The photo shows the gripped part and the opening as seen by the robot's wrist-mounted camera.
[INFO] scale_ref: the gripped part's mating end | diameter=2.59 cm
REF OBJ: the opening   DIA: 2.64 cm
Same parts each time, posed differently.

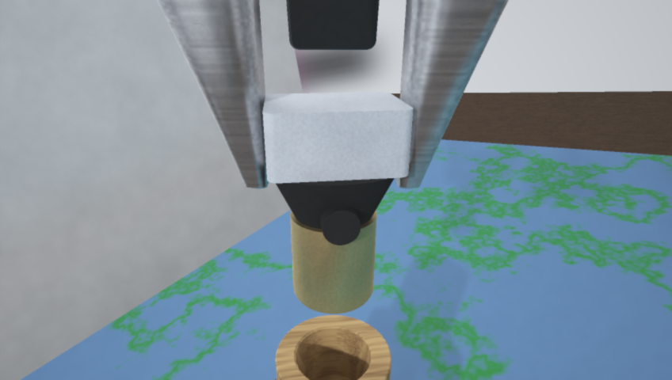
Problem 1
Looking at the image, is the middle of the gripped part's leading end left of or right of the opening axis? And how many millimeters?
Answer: 0.0 mm

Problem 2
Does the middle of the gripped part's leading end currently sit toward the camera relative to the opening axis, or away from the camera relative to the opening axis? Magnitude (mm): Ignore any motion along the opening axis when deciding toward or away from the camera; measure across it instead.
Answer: 0.0 mm

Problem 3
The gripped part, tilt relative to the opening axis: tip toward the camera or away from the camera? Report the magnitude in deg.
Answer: 0°
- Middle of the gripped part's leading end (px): (333, 288)
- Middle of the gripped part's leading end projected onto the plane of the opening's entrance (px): (333, 353)

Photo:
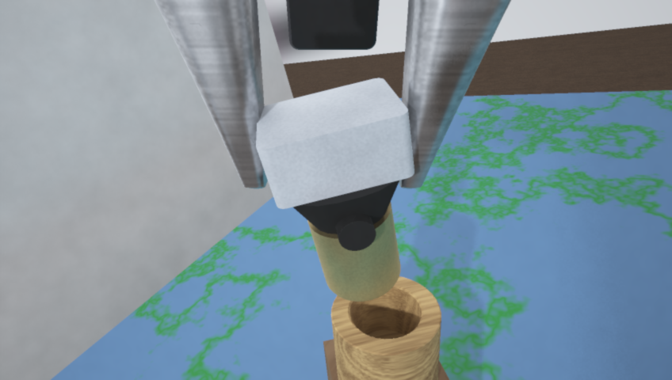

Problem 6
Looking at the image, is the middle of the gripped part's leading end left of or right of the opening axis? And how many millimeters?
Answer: Left, 7.3 mm

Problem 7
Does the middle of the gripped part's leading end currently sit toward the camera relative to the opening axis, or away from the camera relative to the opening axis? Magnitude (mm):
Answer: Toward, 3.7 mm

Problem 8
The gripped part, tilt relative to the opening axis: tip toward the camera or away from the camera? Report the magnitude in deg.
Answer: Away, 8°
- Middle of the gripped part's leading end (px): (362, 272)
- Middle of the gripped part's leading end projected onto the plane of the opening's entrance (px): (365, 317)

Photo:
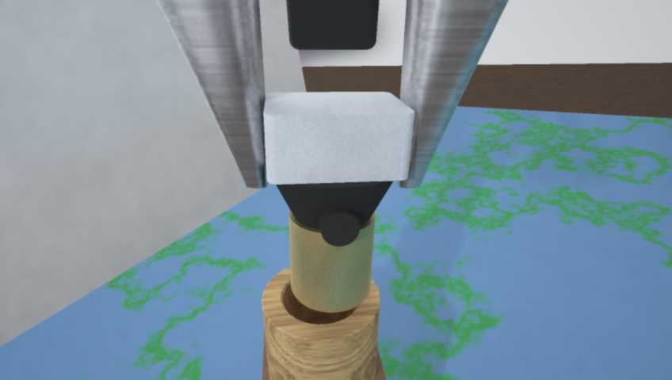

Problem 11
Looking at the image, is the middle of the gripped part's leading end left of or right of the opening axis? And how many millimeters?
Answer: Right, 3.2 mm

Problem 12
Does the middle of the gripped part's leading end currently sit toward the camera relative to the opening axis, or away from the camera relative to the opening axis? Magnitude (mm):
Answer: Toward, 3.8 mm

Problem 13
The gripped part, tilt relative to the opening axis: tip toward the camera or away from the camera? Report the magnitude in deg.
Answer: Toward, 2°
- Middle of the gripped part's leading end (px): (330, 286)
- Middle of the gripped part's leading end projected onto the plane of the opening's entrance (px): (330, 301)

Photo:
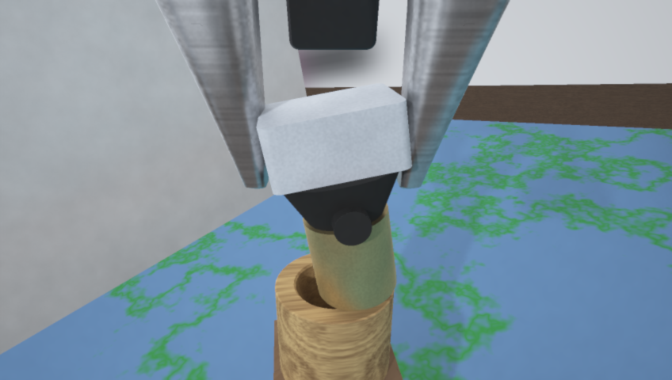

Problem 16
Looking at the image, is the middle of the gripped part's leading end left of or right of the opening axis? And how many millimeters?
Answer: Right, 7.7 mm

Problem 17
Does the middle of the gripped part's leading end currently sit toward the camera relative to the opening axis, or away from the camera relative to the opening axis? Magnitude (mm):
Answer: Toward, 4.2 mm

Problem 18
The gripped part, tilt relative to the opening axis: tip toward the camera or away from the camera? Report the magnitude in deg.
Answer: Away, 2°
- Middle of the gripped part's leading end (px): (357, 284)
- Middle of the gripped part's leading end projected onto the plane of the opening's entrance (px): (357, 290)

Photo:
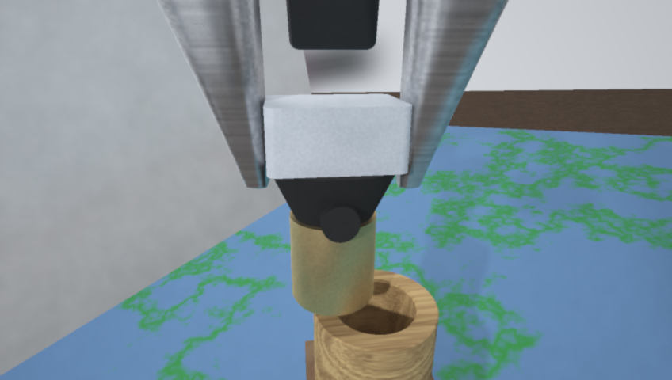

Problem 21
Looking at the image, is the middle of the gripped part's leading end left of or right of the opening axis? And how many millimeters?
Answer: Left, 13.8 mm

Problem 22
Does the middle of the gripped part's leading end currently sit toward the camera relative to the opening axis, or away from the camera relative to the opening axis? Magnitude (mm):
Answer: Toward, 1.1 mm

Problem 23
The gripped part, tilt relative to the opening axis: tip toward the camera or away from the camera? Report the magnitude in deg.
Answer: Toward, 3°
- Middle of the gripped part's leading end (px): (332, 291)
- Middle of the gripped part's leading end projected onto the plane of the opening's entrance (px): (332, 304)

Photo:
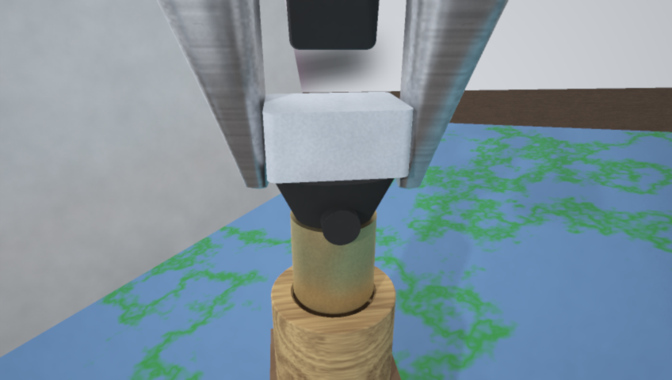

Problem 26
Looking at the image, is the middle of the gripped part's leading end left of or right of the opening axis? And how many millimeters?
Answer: 0.0 mm

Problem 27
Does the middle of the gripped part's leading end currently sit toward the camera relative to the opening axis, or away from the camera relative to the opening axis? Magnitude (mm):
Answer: Toward, 0.1 mm

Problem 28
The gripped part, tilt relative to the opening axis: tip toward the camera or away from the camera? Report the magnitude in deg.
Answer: 0°
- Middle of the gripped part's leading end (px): (333, 288)
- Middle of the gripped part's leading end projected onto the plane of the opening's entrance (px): (333, 288)

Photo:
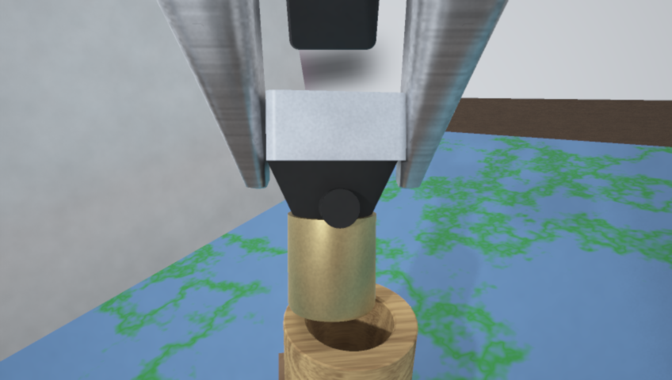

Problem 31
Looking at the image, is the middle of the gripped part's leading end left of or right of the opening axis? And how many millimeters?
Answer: Left, 5.8 mm

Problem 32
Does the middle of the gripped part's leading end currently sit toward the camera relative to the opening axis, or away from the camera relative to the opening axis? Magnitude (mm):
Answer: Toward, 0.5 mm

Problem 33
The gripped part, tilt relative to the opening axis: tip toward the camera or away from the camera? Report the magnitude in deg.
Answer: Toward, 17°
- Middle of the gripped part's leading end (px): (331, 304)
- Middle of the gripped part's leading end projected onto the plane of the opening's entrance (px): (331, 317)

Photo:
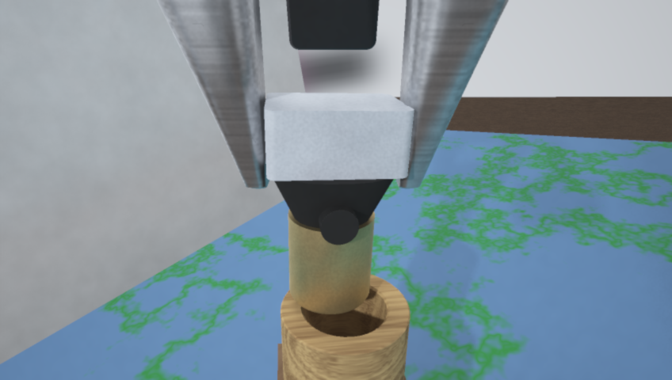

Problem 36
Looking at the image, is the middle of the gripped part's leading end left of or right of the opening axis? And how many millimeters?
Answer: Left, 5.1 mm

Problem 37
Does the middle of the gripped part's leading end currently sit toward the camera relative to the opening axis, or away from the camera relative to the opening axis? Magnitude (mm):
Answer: Away, 5.1 mm

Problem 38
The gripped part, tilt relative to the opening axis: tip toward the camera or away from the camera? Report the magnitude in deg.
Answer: 0°
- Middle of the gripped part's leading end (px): (329, 289)
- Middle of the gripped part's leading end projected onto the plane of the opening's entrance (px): (329, 294)
